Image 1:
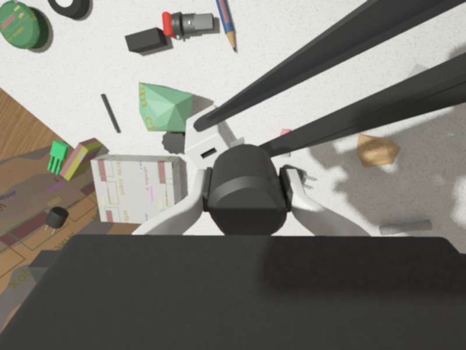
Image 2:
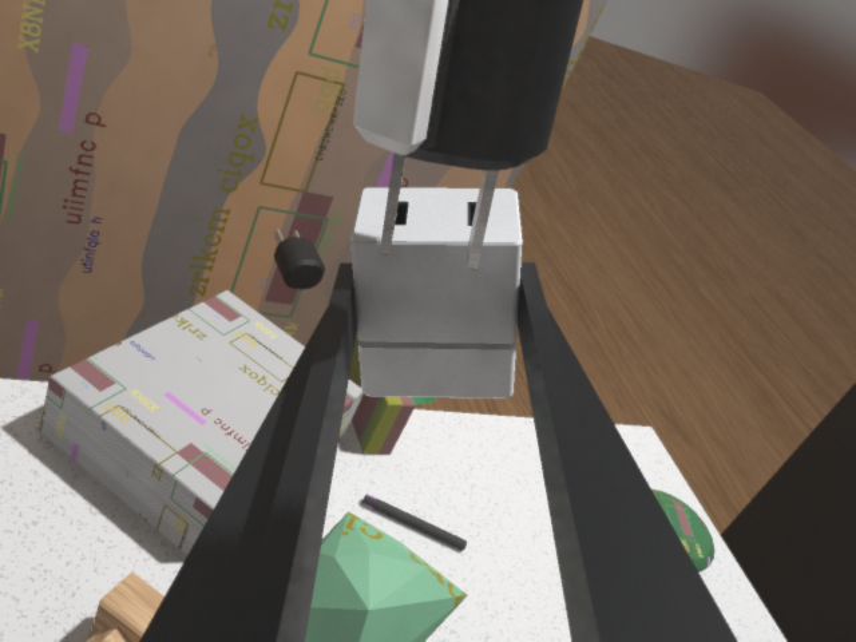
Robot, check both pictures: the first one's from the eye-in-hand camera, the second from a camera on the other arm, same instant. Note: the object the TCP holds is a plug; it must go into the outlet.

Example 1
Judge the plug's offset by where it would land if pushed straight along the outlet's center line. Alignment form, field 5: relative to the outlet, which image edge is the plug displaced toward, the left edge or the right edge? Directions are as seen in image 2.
Left edge
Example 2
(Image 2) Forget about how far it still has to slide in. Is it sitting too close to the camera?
Yes
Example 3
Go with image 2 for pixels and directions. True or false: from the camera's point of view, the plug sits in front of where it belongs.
True
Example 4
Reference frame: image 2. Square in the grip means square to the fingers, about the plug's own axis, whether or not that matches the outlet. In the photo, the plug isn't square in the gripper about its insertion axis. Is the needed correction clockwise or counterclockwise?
Clockwise
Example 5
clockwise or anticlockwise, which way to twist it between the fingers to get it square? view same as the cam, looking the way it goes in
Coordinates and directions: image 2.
clockwise
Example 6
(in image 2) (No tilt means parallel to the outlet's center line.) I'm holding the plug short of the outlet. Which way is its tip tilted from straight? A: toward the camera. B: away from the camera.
A
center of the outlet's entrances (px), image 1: (215, 162)
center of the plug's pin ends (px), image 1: (243, 151)
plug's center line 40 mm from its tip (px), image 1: (247, 204)
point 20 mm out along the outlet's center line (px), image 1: (218, 190)
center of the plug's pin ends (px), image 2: (429, 252)
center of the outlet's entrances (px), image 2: (437, 213)
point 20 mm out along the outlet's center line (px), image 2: (436, 93)
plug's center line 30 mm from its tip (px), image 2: (465, 50)
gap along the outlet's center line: 1.3 mm
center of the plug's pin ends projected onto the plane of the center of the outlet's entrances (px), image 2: (429, 260)
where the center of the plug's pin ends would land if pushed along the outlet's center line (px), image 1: (243, 150)
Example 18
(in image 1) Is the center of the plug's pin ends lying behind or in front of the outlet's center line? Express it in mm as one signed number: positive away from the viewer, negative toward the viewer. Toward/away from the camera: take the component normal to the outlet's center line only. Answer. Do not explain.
-4.4
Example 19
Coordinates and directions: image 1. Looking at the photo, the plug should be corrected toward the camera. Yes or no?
No
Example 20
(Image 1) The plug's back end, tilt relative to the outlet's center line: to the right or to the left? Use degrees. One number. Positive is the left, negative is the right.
+5
